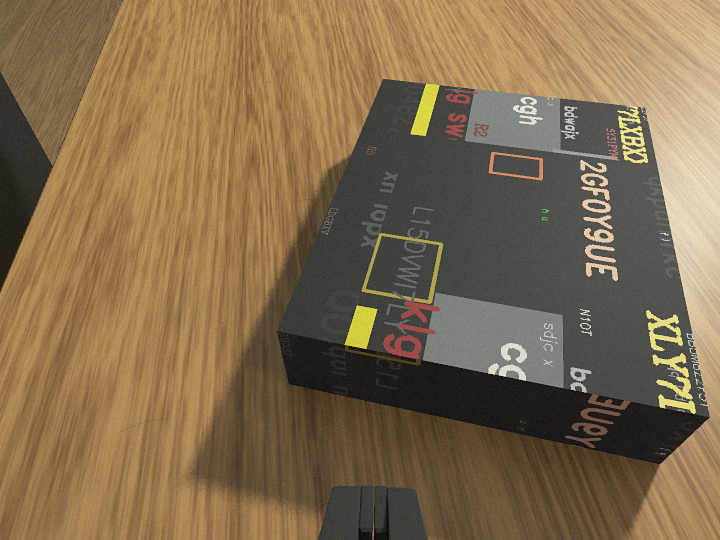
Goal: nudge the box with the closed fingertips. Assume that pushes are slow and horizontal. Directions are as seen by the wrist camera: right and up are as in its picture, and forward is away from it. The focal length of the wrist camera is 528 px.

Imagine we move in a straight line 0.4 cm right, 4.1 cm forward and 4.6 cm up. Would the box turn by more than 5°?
Yes.

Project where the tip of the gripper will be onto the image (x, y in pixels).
(383, 265)

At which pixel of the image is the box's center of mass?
(490, 228)
